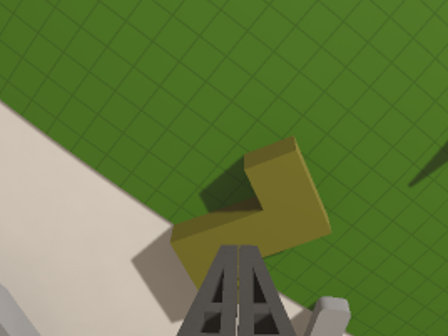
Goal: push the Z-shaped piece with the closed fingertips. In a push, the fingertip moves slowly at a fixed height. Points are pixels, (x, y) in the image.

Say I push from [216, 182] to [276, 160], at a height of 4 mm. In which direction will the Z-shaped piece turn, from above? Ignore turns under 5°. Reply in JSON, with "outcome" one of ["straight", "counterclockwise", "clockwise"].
{"outcome": "clockwise"}

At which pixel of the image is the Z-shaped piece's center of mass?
[250, 229]

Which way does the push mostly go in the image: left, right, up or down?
right
